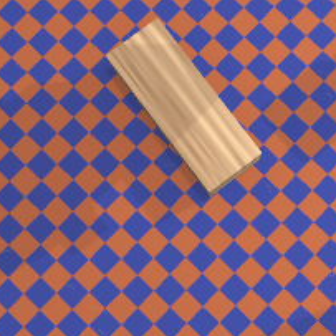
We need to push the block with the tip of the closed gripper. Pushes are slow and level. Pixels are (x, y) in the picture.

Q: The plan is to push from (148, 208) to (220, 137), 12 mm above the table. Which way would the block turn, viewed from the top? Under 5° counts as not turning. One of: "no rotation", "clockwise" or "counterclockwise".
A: counterclockwise
